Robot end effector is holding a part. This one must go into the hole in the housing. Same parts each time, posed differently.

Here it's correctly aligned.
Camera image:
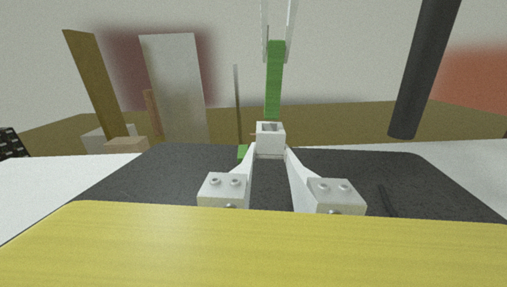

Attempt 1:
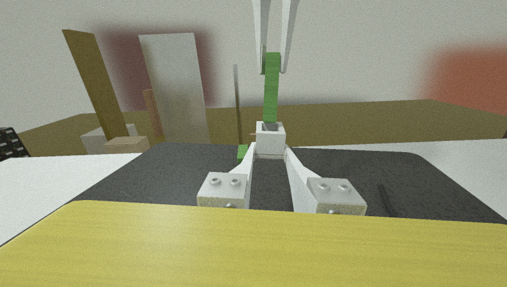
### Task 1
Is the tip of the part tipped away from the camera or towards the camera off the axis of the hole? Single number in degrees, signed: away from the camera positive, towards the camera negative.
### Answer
-13.9
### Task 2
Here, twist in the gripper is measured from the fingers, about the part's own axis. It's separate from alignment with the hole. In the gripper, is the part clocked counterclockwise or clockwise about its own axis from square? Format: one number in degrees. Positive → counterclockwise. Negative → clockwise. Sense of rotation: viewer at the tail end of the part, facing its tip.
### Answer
26.9
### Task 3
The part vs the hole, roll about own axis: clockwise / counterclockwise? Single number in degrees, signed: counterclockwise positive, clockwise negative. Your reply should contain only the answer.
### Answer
-2.0
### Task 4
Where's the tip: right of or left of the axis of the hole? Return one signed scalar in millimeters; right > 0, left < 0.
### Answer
-1.1
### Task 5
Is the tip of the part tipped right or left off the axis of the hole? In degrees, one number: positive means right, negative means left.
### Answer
0.8
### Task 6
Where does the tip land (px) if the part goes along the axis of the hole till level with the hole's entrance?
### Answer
(269, 124)

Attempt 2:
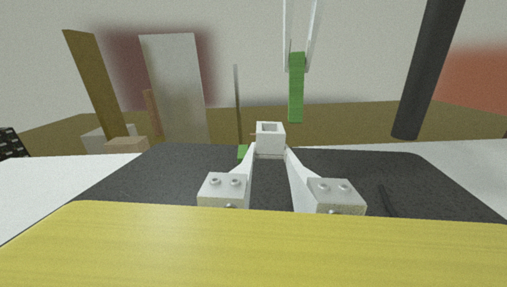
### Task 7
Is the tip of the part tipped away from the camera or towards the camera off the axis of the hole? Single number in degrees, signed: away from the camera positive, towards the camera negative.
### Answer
-5.6
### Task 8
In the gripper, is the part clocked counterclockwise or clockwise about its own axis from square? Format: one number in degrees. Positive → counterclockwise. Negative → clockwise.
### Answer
-6.5
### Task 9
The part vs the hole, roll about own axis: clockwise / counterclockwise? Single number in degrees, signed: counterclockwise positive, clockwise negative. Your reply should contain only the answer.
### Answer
-6.3
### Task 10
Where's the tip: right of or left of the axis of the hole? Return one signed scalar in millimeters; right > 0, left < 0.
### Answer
20.5
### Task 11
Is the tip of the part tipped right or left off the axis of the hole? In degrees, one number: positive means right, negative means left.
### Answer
5.1
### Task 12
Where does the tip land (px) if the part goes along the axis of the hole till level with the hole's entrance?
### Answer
(294, 124)

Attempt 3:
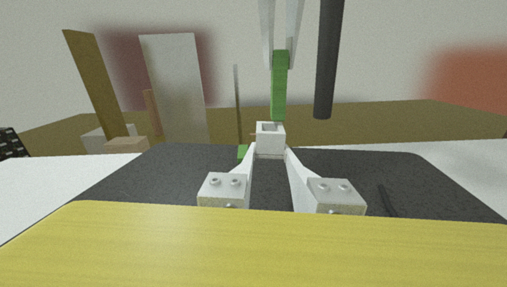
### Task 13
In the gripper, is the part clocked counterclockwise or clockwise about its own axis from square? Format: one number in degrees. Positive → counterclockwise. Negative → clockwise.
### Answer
-26.0
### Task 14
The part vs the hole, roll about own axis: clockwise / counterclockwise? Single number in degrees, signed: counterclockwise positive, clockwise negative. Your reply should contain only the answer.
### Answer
1.8
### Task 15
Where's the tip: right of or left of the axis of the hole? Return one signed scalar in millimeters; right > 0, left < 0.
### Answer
5.5
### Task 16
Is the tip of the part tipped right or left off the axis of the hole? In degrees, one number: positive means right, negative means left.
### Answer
2.6
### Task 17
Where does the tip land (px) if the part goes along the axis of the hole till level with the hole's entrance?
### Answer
(276, 122)

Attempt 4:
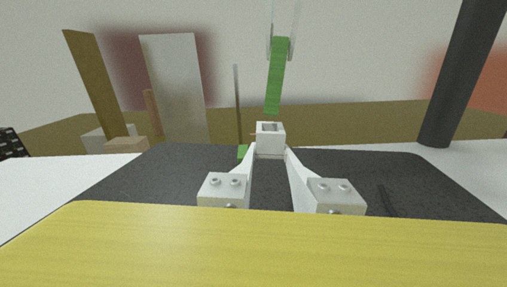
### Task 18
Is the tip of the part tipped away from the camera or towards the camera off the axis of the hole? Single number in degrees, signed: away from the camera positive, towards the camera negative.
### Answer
-8.7
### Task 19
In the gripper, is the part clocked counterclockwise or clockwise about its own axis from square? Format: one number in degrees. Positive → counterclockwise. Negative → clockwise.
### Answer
0.3
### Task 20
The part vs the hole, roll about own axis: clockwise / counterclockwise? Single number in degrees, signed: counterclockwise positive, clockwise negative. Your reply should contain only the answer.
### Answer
-8.1
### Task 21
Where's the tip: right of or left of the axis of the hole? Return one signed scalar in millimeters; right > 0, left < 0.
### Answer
0.0
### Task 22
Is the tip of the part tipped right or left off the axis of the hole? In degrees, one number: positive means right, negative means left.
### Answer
-4.1
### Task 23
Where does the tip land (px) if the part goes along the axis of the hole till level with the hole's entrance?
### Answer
(270, 127)

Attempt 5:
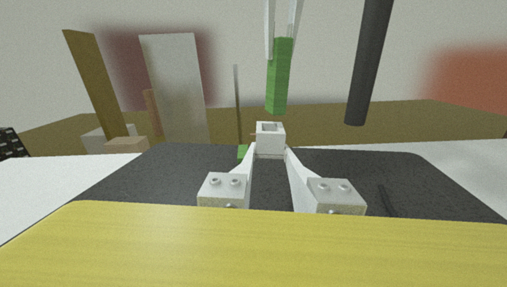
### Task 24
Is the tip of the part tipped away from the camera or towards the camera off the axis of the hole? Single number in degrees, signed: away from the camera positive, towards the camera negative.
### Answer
0.0
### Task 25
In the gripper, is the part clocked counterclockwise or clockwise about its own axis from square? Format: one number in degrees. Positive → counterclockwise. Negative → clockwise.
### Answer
3.4
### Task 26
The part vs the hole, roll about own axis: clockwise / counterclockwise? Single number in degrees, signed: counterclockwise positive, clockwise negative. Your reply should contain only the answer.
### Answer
18.3
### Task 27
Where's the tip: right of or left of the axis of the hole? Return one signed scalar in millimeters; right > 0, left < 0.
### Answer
3.0
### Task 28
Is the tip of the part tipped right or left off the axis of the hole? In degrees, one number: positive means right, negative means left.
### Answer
0.0
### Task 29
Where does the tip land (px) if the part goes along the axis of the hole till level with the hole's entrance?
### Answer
(273, 125)
